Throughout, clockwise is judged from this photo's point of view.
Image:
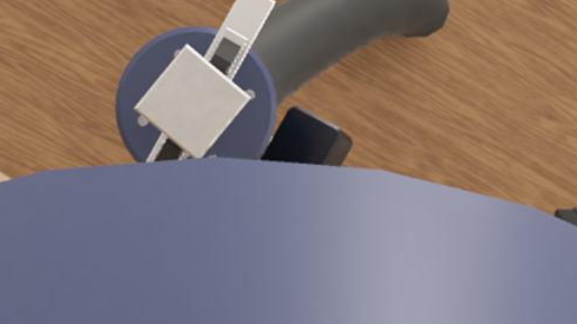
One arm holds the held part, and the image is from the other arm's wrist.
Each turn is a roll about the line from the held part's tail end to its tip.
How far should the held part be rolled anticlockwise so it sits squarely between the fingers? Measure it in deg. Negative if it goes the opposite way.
10
